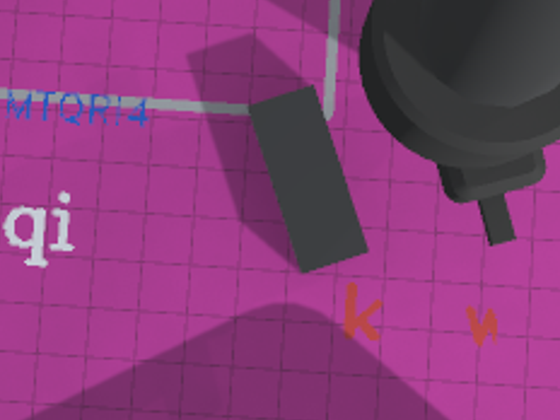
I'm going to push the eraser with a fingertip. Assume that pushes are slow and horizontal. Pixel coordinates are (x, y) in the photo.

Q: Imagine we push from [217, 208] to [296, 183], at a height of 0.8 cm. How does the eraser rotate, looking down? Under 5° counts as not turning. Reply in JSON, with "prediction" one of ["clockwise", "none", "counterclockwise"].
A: {"prediction": "none"}
